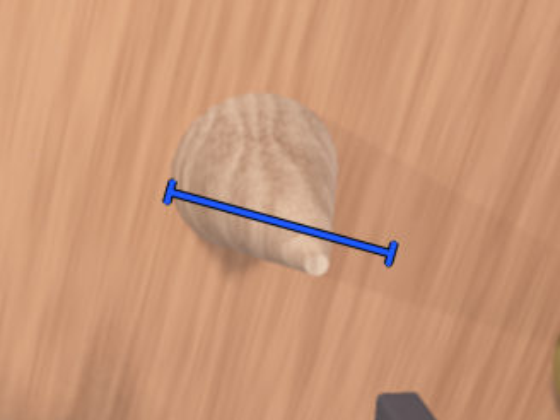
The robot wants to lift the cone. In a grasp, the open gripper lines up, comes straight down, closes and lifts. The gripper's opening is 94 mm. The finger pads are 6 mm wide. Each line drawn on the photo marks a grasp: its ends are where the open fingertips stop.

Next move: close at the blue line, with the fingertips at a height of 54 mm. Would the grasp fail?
No
